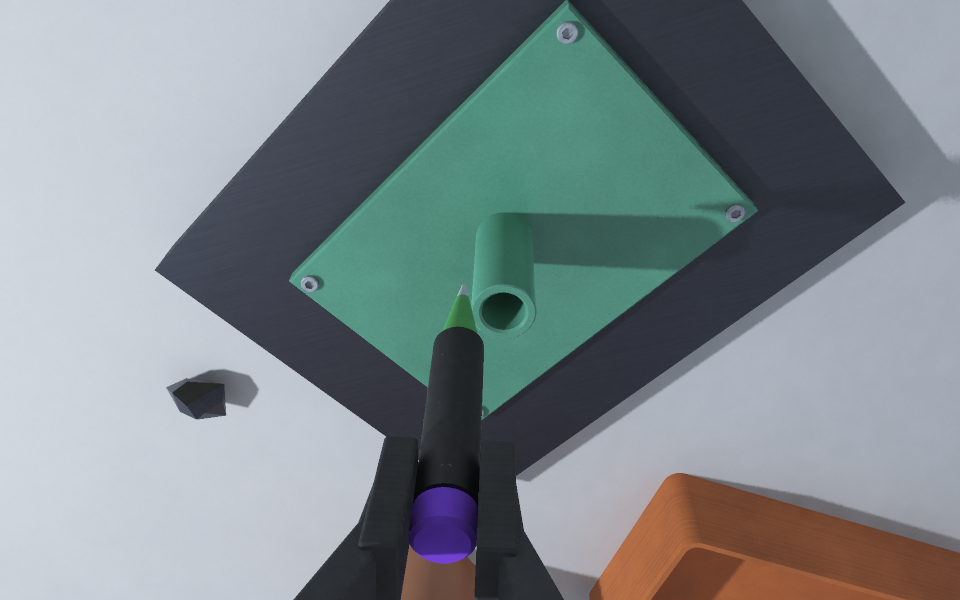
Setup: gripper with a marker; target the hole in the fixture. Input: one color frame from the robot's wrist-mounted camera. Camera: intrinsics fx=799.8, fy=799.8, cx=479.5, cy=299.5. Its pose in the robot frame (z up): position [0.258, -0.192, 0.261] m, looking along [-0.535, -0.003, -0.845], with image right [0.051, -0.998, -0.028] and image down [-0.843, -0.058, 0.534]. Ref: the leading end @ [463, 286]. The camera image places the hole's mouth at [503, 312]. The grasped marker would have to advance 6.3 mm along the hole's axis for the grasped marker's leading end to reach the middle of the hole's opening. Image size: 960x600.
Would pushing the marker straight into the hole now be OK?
No. Move the marker 11.3 mm right and 12.1 mm away from the camera. Then guide it straight in.
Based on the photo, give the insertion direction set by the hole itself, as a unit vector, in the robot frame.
[0.00, 0.00, -1.00]
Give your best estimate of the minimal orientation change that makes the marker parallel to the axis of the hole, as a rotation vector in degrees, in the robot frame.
[0, 0, 0]
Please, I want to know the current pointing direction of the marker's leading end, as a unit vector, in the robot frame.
[0.00, 0.00, -1.00]
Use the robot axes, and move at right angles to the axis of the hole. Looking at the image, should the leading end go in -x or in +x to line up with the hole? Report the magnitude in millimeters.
-x, 11.9 mm
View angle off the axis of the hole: 33.2°
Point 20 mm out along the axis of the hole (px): [503, 354]
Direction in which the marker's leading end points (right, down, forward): [0.03, -0.53, 0.84]
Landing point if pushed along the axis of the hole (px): [464, 274]
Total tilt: 0.1°
